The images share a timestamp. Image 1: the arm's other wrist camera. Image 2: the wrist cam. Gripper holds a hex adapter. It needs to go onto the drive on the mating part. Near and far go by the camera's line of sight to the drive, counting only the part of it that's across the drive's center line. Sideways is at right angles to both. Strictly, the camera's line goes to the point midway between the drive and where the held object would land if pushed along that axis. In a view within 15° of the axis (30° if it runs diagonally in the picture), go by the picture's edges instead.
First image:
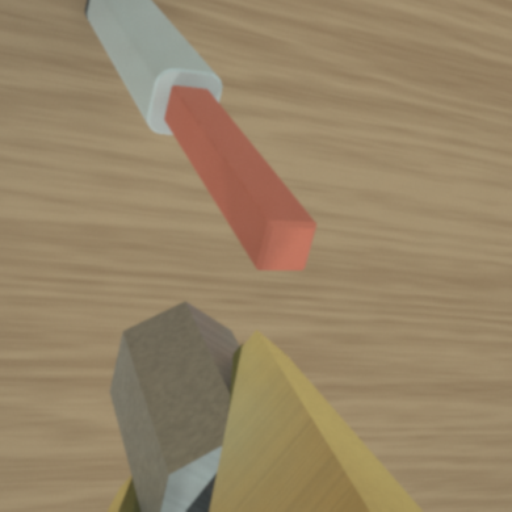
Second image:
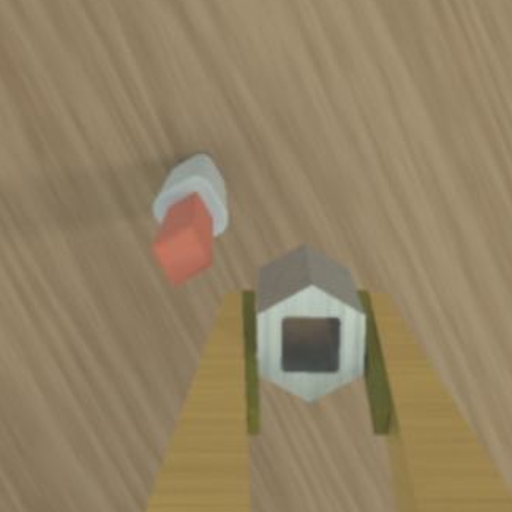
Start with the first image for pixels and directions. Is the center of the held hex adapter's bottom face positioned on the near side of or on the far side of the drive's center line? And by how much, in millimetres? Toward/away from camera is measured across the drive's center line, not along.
3.3 mm to the far side
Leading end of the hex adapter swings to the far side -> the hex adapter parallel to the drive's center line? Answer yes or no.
No
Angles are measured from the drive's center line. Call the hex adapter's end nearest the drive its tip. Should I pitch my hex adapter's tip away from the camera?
No.
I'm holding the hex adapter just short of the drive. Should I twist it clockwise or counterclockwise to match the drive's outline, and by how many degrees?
Counterclockwise, 30 degrees.
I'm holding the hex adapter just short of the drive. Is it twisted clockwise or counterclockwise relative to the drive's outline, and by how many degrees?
Clockwise, 30 degrees.
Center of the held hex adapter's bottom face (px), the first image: (171, 359)
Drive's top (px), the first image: (288, 248)
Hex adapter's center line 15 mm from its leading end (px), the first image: (194, 416)
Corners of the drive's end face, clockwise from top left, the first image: (272, 226), (314, 228), (303, 269), (261, 268)
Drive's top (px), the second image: (181, 256)
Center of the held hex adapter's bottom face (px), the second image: (302, 293)
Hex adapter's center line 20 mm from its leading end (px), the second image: (307, 322)
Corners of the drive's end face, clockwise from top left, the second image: (154, 249), (188, 229), (208, 263), (174, 283)
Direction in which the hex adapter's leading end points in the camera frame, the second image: [0.04, -0.29, 0.96]
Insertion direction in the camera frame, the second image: [0.00, -0.23, 0.97]
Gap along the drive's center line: 4.8 mm
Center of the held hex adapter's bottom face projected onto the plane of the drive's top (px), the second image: (300, 289)
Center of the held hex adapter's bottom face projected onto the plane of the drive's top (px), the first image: (164, 341)
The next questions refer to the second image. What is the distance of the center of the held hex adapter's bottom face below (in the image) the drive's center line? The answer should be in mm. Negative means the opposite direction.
+6.7
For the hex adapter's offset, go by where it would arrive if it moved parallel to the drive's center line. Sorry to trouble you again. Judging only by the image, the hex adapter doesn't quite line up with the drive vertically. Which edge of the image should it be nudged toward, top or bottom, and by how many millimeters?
Top, 6.7 mm
